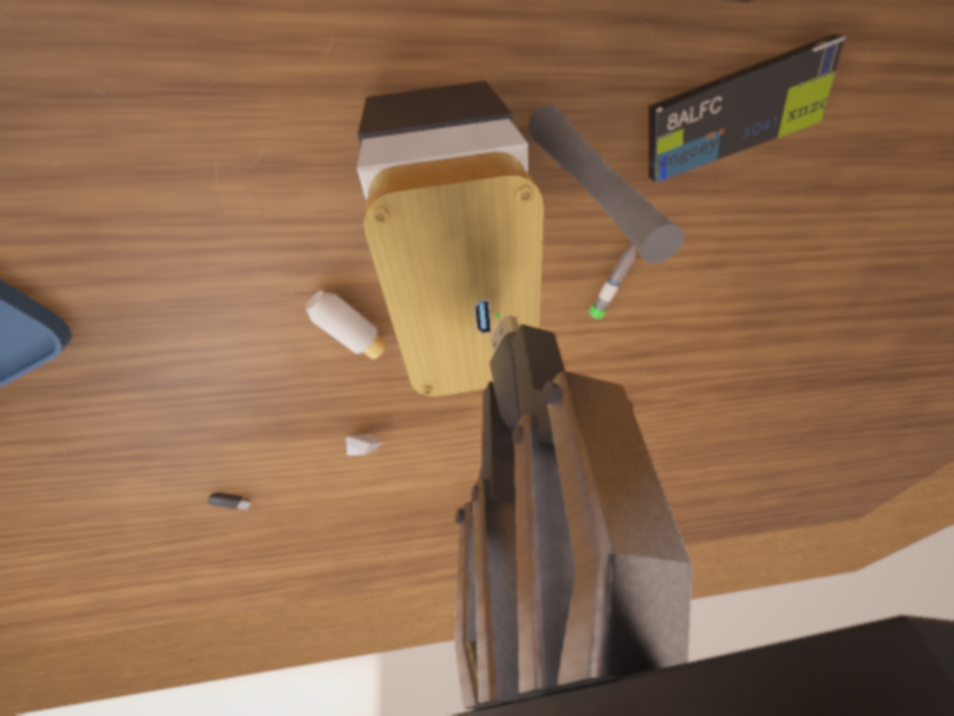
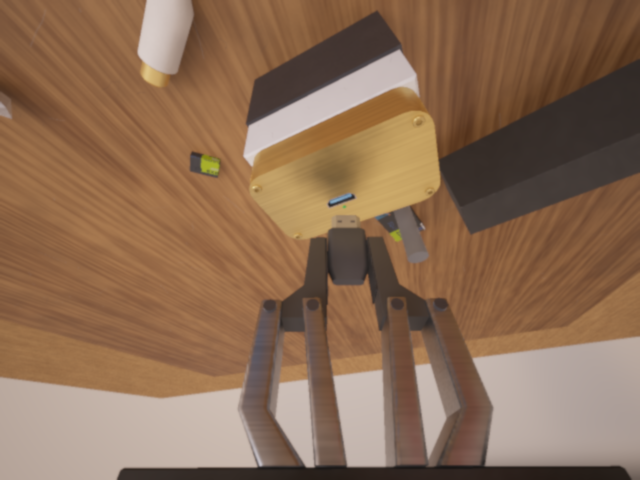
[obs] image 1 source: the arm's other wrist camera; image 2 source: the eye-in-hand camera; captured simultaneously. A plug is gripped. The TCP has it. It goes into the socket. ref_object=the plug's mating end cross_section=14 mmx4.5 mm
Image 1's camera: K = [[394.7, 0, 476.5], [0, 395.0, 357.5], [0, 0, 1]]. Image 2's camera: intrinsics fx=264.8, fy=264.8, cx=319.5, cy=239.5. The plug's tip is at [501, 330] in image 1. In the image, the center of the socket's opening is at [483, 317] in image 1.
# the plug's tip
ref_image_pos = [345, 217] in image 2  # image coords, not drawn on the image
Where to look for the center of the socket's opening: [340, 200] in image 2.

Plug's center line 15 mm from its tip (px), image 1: [510, 364]
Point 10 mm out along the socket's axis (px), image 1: [487, 336]
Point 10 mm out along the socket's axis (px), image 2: [343, 214]
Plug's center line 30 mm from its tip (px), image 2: [347, 271]
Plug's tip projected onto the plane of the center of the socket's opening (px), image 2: [343, 206]
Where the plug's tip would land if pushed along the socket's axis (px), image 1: [497, 316]
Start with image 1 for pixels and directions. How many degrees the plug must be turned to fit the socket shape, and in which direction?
23.8° counterclockwise
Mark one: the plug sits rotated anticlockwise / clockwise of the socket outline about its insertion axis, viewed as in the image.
clockwise
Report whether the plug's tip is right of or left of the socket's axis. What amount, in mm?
Right, 5.1 mm
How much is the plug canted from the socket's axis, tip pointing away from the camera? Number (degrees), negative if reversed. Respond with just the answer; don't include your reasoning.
-5.3
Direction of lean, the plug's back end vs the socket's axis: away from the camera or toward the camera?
Away
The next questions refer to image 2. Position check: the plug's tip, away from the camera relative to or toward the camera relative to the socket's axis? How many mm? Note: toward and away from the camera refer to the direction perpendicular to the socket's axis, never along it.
Away, 5.1 mm
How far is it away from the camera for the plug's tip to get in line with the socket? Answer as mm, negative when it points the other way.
-5.1
